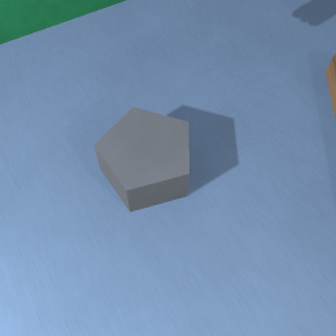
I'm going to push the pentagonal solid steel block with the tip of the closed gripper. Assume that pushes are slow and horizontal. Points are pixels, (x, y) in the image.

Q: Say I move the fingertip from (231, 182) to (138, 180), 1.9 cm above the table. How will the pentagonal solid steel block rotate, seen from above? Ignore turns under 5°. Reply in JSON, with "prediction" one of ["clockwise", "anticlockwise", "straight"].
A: {"prediction": "clockwise"}
